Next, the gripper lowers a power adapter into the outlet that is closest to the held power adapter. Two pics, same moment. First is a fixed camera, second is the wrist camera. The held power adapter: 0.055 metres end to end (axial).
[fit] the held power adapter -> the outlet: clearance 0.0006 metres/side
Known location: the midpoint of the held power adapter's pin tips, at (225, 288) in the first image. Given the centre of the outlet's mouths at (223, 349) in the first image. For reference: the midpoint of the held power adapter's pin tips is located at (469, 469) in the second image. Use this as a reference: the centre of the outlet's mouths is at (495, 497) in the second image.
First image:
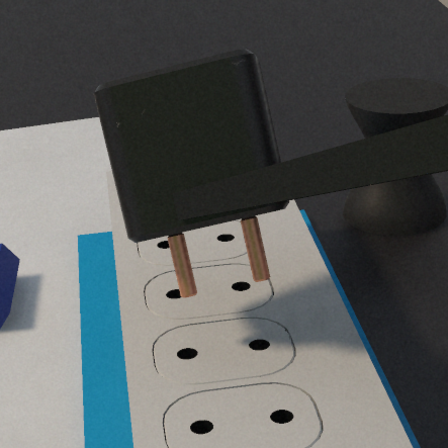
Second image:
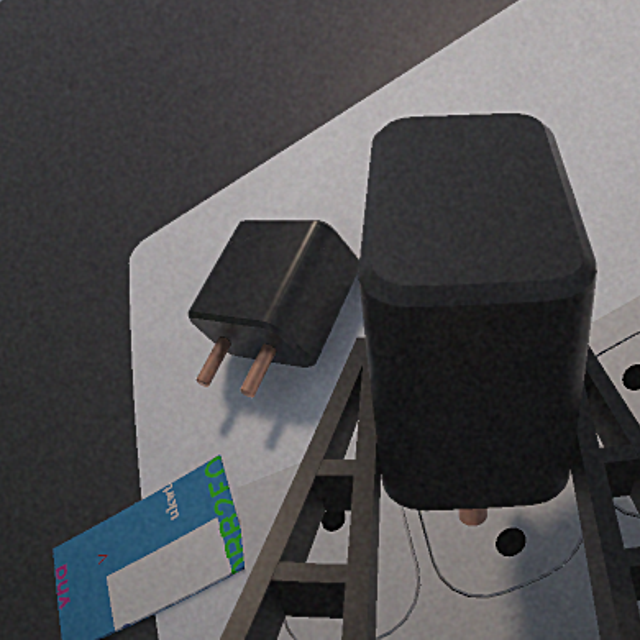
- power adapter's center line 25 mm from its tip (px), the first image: (203, 191)
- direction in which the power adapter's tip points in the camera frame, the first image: [0.22, 0.97, 0.14]
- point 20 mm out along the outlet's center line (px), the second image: (448, 457)
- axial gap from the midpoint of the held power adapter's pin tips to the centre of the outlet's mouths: 16.9 mm
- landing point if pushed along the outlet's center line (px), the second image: (507, 502)
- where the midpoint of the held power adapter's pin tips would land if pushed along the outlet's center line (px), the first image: (229, 344)

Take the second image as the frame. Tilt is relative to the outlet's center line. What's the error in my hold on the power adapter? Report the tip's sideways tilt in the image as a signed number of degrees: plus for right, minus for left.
-23°

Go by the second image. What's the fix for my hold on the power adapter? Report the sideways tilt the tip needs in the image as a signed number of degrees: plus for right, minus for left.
23°

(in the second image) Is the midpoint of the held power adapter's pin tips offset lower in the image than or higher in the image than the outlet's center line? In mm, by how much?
lower, 1.4 mm

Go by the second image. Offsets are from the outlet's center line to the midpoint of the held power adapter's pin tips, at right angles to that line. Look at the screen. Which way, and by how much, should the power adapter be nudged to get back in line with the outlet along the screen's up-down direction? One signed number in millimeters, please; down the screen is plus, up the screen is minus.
-1.4 mm

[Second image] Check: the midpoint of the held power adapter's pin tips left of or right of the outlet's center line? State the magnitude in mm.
right, 2.3 mm

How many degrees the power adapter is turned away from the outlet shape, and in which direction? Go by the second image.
11° clockwise

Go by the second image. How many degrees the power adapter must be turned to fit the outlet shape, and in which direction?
11° counterclockwise

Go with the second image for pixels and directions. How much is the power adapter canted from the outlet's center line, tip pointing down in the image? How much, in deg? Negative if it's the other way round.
12

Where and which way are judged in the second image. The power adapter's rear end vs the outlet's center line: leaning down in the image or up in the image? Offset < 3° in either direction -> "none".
up

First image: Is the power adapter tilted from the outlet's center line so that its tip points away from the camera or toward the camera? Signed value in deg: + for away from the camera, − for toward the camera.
-25
